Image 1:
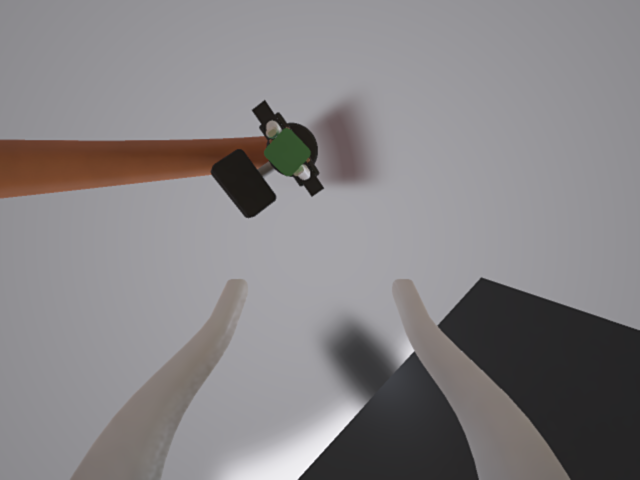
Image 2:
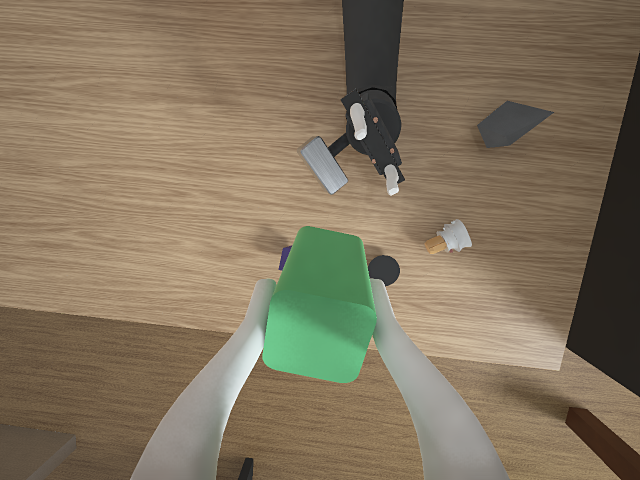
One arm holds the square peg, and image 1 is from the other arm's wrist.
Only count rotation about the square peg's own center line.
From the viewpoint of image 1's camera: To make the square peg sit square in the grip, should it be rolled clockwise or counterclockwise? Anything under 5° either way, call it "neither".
Clockwise

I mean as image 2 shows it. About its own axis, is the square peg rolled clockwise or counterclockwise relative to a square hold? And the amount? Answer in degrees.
Clockwise, 11°
